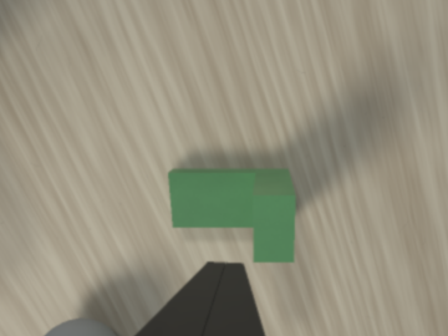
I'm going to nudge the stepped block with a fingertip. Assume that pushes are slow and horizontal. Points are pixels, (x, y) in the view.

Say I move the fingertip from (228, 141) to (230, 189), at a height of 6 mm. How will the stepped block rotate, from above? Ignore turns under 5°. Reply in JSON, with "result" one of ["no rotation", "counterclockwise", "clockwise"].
{"result": "counterclockwise"}
